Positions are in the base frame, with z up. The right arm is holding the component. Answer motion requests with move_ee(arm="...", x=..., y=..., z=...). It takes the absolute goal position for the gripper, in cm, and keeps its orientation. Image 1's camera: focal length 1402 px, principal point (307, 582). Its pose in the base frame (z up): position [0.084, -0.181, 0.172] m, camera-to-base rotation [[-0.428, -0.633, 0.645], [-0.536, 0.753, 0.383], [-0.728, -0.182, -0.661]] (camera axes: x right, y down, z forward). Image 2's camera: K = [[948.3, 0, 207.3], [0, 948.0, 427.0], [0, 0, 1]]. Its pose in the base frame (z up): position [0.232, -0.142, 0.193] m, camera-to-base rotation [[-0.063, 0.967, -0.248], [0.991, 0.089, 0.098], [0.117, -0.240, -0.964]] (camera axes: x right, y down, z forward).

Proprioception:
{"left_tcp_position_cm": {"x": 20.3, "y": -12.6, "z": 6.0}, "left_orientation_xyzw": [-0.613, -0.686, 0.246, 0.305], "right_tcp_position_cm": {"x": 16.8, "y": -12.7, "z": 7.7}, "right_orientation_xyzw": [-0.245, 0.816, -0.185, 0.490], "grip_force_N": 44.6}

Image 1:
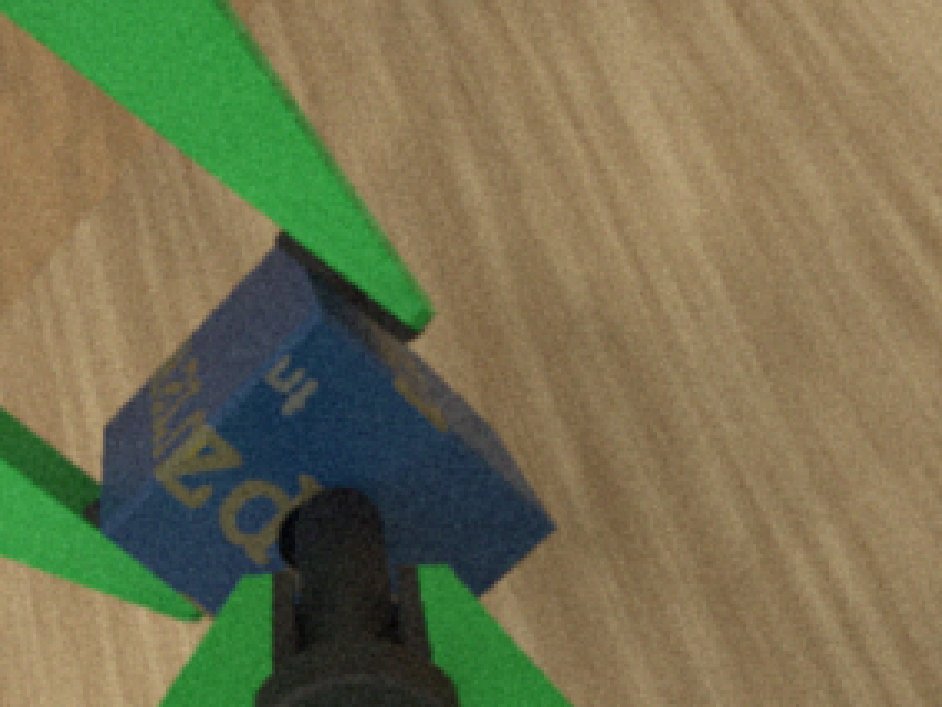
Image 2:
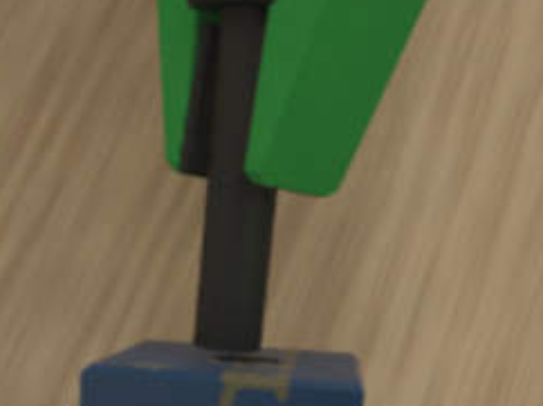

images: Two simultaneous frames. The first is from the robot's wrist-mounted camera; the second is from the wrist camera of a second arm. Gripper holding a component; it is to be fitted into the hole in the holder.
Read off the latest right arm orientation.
[-0.245, 0.816, -0.185, 0.490]

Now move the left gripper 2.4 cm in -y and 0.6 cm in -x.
move_ee(arm="left", x=19.7, y=-15.0, z=6.0)
